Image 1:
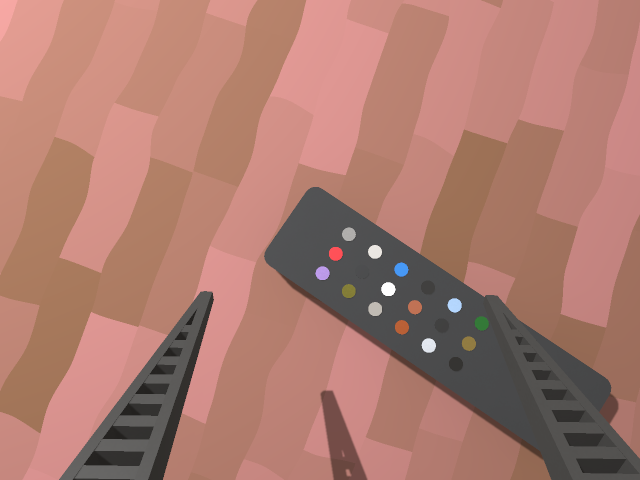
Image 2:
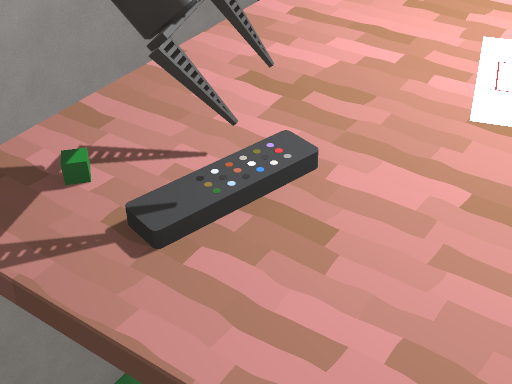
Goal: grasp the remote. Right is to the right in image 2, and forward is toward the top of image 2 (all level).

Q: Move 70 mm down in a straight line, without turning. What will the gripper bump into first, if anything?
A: The remote
